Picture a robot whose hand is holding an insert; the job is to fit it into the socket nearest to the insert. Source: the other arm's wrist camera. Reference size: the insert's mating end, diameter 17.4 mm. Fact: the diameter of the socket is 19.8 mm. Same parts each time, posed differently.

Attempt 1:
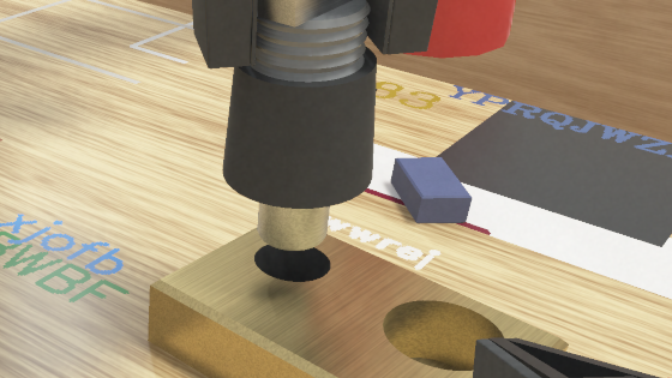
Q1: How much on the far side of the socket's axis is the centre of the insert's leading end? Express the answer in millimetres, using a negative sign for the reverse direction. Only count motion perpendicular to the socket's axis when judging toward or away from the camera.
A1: -1.7

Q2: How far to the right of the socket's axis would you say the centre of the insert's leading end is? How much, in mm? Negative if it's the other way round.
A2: -1.1

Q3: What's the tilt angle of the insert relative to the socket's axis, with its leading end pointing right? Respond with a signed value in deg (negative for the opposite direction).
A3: 3
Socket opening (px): [292, 261]

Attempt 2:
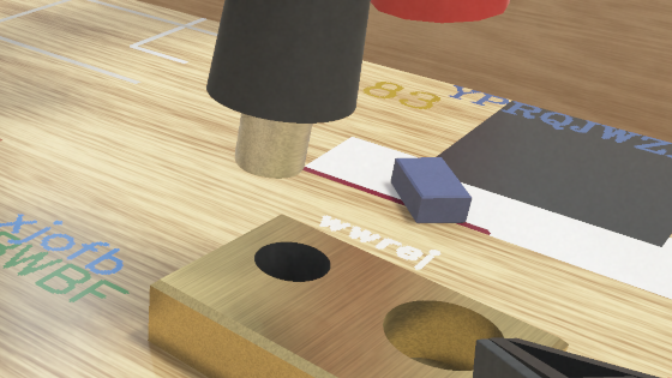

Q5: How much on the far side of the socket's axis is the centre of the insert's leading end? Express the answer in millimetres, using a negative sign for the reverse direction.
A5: 3.3

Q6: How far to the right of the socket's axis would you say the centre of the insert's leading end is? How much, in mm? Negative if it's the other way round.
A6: -9.0

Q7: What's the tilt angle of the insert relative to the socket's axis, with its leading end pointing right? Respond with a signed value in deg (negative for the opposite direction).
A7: -3
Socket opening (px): [292, 261]

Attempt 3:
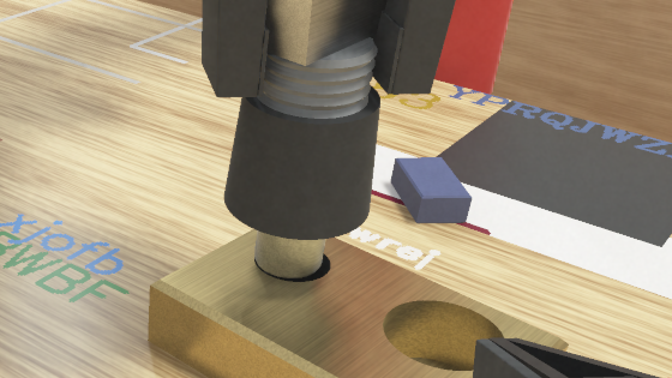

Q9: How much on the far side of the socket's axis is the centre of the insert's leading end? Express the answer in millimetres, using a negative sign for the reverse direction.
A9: -1.2

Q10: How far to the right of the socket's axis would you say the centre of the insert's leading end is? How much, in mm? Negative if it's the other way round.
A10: -1.2
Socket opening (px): [292, 261]
